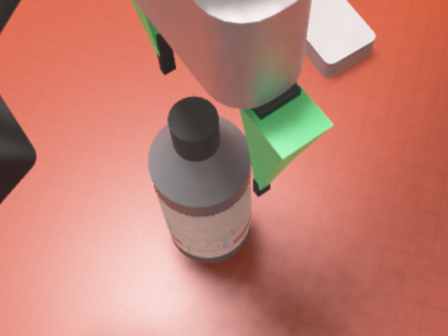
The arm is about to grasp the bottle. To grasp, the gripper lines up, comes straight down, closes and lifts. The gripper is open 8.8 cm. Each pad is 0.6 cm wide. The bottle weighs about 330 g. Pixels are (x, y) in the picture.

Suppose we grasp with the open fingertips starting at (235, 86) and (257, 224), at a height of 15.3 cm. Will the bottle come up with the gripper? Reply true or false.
false
